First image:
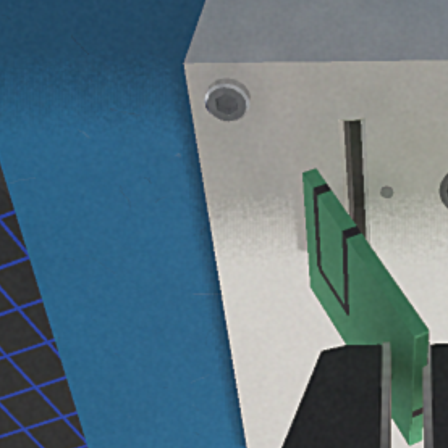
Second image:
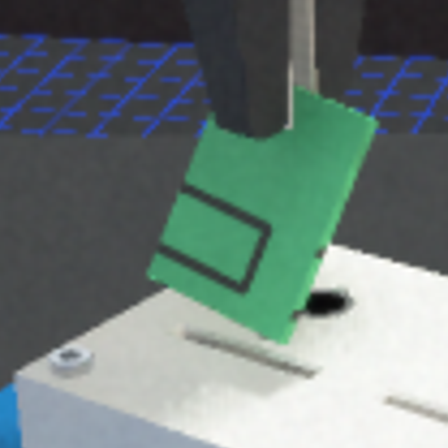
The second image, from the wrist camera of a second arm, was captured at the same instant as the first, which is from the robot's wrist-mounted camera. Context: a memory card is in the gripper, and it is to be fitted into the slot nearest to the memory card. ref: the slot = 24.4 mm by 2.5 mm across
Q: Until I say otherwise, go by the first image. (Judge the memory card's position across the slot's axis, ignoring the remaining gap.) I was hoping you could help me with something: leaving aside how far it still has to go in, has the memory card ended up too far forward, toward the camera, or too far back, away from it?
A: back
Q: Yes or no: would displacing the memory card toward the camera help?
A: Yes
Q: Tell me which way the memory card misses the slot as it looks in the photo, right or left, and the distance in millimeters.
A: Left, 6 millimeters
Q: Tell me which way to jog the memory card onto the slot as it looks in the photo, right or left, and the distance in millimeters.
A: Right, 6 millimeters
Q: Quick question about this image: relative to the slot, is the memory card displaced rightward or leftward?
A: It's displaced leftward.
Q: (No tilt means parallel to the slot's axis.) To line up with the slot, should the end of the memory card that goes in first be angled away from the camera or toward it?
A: away
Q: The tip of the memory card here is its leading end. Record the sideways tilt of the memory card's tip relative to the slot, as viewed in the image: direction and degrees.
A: Left, 29°
